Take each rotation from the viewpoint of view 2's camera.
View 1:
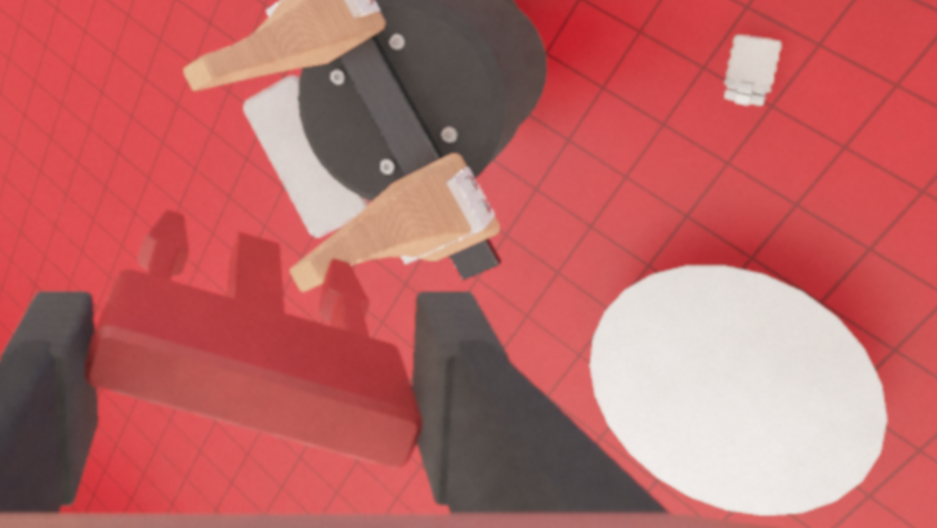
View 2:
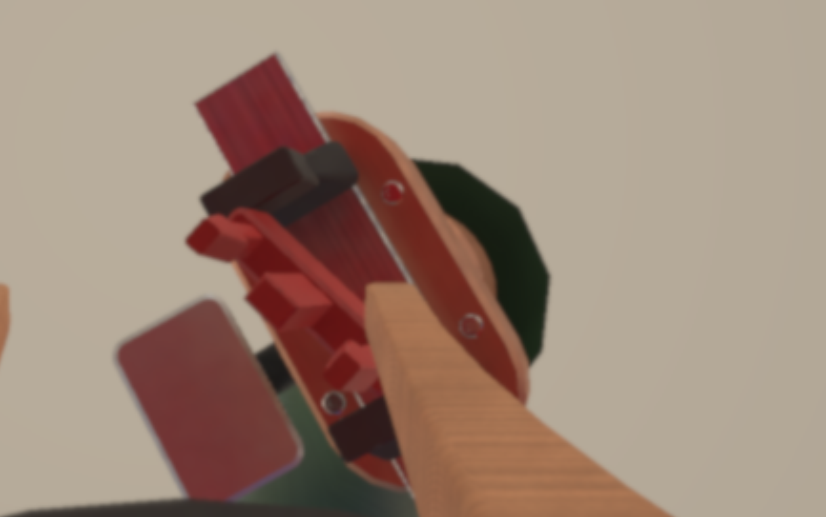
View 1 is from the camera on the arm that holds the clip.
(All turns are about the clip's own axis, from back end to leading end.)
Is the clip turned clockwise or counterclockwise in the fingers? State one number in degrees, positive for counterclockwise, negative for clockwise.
17
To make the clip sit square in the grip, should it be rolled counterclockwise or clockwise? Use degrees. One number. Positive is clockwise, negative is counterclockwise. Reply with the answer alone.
17
